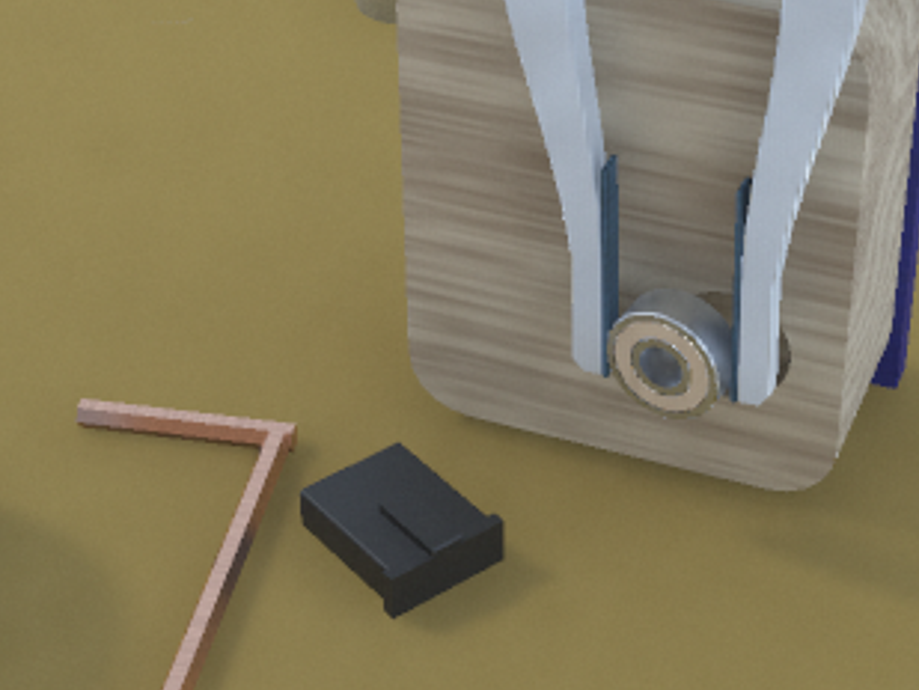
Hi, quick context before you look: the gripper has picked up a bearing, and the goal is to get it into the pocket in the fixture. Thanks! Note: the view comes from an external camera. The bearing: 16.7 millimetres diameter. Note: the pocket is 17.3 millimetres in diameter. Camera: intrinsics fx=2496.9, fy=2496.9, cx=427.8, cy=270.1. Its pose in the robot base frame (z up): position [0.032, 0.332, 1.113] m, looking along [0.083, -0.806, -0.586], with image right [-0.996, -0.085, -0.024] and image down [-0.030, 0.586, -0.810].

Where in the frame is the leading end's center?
[683, 342]

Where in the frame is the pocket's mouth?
[727, 345]

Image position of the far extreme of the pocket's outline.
[704, 388]

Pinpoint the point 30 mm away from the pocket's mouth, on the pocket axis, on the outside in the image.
[655, 483]

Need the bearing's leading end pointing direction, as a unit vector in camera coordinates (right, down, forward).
[0.54, -0.51, 0.67]

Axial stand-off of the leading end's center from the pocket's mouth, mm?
4.3 mm

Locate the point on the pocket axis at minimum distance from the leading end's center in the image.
[717, 364]

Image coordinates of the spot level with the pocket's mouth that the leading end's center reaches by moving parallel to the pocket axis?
[693, 323]

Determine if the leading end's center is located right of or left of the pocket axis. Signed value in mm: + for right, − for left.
-5.4

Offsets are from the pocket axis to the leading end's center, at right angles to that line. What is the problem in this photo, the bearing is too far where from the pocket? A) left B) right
A

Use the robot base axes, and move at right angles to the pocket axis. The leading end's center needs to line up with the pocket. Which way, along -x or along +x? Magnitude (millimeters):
4.6 mm -x

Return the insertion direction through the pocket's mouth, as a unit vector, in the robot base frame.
[-0.31, -0.95, 0.00]

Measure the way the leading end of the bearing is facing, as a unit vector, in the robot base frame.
[-0.46, -0.89, 0.00]

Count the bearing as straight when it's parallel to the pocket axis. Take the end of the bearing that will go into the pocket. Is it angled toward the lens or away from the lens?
Toward the lens

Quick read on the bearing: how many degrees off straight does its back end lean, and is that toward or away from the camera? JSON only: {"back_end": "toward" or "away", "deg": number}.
{"back_end": "away", "deg": 3}

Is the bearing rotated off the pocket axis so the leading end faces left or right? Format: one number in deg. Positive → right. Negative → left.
9

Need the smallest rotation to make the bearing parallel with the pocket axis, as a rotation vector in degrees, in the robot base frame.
[0, 0, 10]

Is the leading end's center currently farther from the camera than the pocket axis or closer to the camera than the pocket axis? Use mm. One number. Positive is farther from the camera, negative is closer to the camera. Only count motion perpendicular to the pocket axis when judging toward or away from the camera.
-0.6
